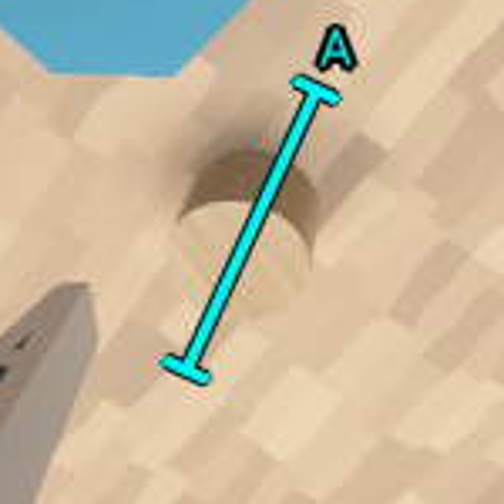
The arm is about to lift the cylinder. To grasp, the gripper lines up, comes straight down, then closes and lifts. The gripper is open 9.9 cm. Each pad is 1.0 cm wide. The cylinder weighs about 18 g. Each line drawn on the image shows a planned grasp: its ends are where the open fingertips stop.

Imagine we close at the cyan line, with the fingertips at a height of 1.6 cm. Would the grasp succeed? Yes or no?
Yes
